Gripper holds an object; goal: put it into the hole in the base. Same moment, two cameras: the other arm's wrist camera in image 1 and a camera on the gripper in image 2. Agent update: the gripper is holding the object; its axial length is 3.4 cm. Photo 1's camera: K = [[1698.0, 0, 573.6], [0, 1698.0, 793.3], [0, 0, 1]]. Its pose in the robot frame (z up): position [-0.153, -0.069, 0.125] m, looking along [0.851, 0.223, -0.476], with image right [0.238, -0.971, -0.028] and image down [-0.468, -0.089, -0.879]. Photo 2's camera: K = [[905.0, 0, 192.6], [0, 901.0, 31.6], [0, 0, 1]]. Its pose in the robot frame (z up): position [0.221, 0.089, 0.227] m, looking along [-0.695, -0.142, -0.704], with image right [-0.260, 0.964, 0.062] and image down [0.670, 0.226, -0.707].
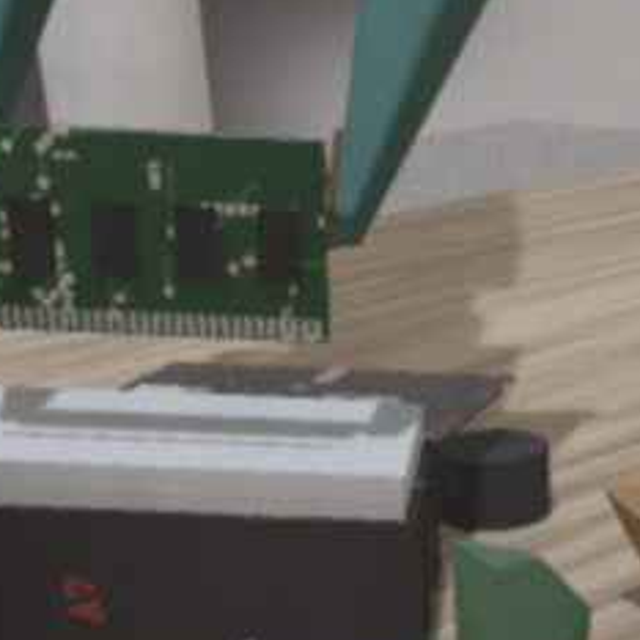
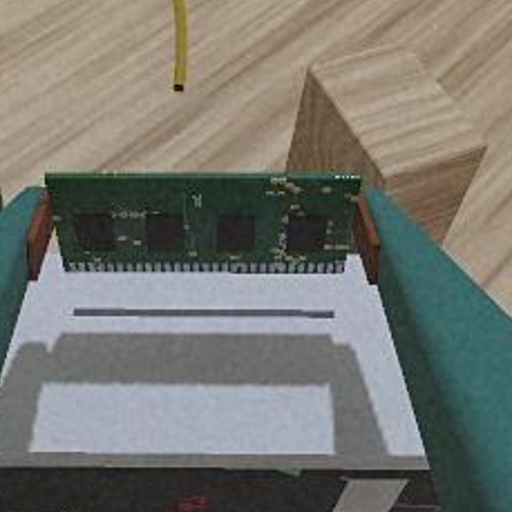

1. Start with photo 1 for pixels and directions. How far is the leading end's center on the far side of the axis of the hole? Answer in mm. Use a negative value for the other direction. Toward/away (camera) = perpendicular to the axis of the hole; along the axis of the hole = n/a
0.1

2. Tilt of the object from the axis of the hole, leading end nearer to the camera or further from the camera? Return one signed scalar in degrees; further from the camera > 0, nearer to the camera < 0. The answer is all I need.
0

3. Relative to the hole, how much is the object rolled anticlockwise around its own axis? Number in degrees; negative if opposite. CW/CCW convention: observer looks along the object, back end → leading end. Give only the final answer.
0

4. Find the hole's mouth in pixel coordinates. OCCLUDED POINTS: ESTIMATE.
[168, 440]

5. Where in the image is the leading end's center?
[160, 335]

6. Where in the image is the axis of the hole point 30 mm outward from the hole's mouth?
[156, 269]

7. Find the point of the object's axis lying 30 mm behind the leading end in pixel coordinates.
[148, 154]

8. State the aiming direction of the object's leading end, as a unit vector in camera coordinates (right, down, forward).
[-0.05, 0.88, 0.48]

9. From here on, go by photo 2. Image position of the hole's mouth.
[203, 313]

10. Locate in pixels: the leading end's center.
[203, 270]

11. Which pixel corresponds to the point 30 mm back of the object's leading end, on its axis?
[202, 187]

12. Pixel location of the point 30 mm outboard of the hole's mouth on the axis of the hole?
[202, 241]

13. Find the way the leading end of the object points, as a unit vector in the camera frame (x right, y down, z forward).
[0.01, 0.71, 0.70]

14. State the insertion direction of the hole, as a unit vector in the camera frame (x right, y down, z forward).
[0.01, 0.71, 0.70]

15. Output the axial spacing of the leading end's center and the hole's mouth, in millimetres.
18.8 mm

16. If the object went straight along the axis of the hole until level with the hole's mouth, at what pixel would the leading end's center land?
[203, 313]

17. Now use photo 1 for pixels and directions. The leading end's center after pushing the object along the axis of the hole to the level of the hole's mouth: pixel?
[168, 440]
